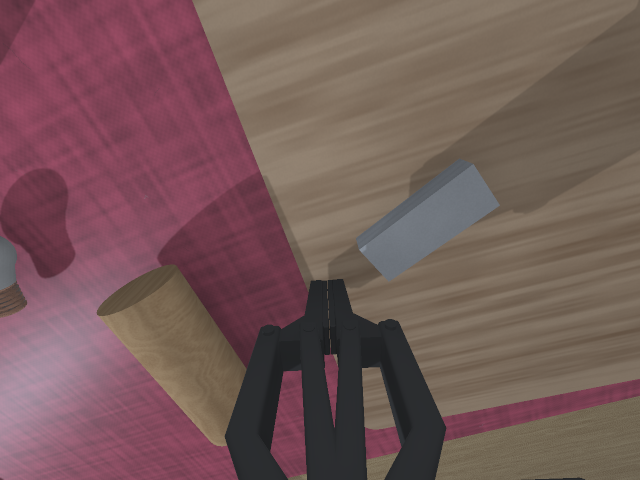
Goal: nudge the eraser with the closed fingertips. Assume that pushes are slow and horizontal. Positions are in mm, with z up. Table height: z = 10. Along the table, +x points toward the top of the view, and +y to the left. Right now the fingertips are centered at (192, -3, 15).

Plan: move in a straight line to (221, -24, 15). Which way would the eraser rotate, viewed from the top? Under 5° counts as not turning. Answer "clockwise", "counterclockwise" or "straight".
clockwise

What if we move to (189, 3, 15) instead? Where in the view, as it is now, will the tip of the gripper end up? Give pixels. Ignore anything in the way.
(317, 297)

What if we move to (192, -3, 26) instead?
(328, 307)
